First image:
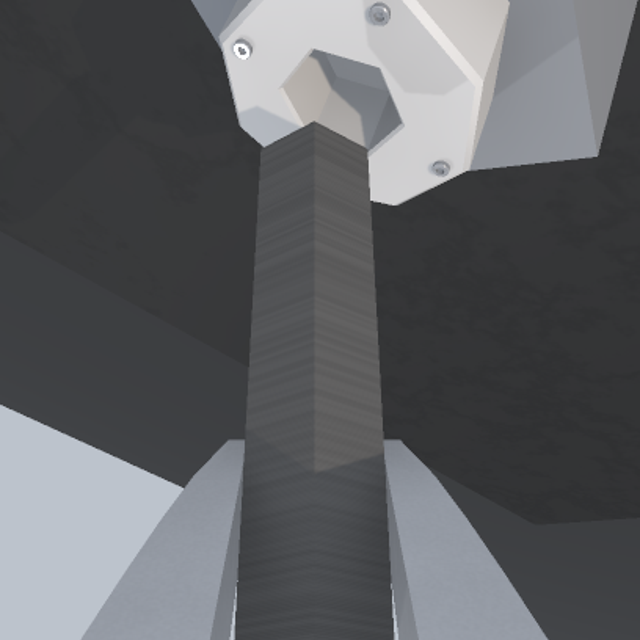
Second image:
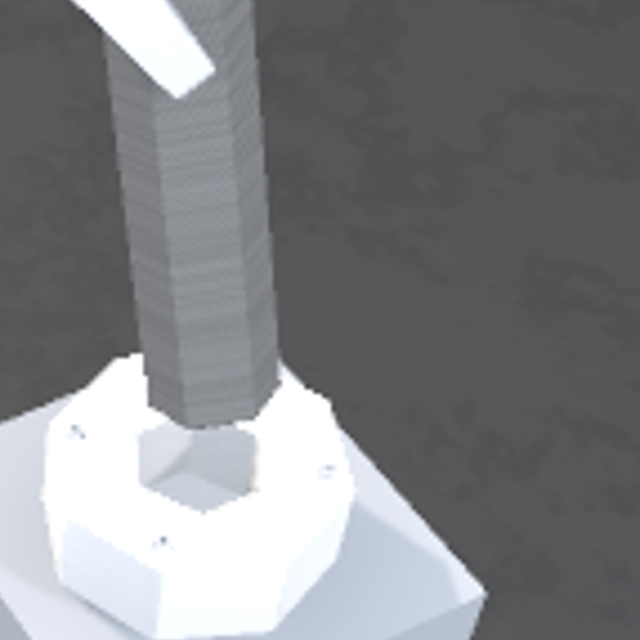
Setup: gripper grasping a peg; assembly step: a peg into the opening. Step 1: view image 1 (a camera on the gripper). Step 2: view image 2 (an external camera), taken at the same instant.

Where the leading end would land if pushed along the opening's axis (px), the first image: [340, 110]
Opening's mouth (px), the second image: [199, 458]
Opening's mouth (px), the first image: [341, 107]
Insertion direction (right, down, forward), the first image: [0.32, -0.90, 0.31]
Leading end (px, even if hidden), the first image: [314, 172]
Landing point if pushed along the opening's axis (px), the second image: [203, 458]
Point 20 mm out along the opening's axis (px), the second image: [208, 407]

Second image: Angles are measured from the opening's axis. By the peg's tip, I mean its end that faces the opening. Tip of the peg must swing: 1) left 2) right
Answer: 1

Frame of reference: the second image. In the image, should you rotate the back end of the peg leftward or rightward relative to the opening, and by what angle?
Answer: Rightward, 13°
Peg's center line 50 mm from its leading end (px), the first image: [314, 308]
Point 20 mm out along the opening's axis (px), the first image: [319, 159]
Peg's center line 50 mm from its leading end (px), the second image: [197, 221]

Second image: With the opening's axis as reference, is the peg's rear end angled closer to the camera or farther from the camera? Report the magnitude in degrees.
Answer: Farther, 16°

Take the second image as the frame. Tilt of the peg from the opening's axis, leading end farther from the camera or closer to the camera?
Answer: Closer
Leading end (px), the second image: [214, 399]

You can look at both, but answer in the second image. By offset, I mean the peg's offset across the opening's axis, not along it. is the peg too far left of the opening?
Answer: no
